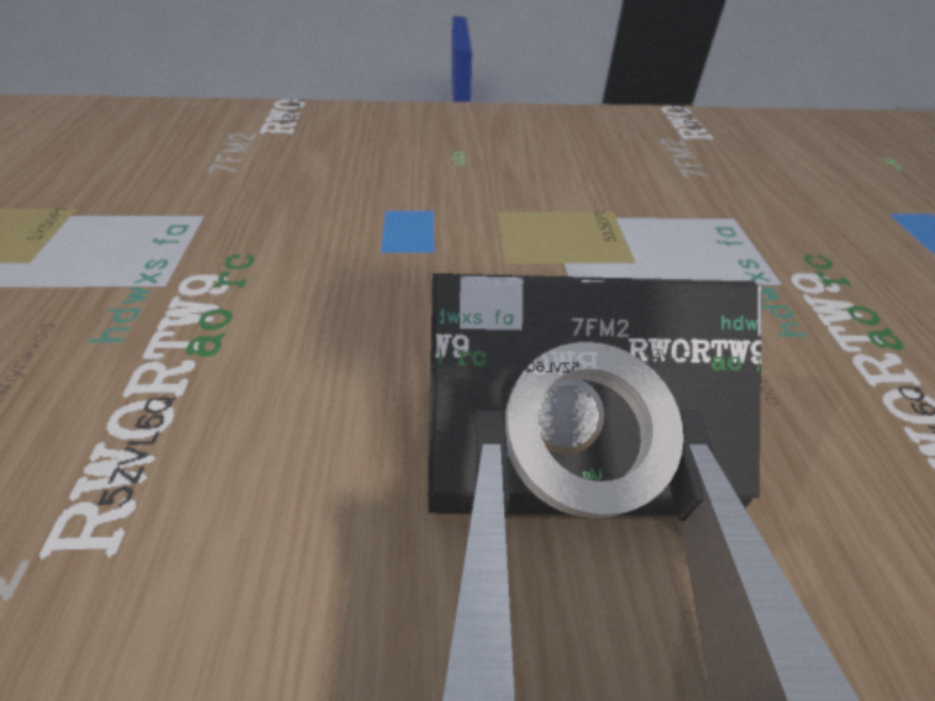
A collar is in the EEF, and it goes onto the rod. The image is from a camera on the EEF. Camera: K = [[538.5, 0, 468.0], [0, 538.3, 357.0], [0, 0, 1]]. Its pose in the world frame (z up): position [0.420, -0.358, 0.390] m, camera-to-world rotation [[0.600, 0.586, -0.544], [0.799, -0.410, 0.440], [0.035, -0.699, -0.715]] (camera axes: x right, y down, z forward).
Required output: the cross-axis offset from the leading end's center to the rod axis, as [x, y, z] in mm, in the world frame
[-1.2, 0.3, 1.1]
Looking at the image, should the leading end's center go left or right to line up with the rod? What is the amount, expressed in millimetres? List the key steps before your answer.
Leading end at [586, 431], rod at [567, 416]
Gap along the axis ≈ 17.6 mm
Pushed straight on, it lands at [568, 422]
Its miss has a component of 1.8 px right
Scale that way ≈ 4.06 px/mm
Offset = 1.8 / 4.06 = 0.4 mm
So: left, 0.4 mm
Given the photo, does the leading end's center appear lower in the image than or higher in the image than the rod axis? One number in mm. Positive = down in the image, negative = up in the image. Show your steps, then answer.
Leading end at [586, 431], rod at [567, 416]
Gap along the axis ≈ 17.6 mm
Pushed straight on, it lands at [568, 422]
Its miss has a component of 6.5 px down in the image
Scale that way ≈ 4.09 px/mm
Offset = 6.5 / 4.09 = 1.6 mm
So: 1.6
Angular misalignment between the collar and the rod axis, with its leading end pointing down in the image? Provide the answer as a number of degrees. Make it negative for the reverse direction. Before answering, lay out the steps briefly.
Leading end at [586, 431]
10 mm back along its center line: [600, 418]
If it were straight, that would be at [599, 437]
The difference has a component of 19.1 px up in the image
At about 5.15 px/mm, that's 19.1 / 5.15 = 3.7 mm
Its tail end leans asin(3.7 / 10) = 22° that way, so its leading end points down in the image
So: 22
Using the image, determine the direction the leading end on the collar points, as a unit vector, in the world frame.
[-0.31, 0.20, -0.93]
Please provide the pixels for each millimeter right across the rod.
4.1
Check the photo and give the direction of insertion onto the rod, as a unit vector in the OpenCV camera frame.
[-0.03, 0.01, 1.00]
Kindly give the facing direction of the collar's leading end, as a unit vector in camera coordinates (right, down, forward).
[-0.07, 0.38, 0.92]
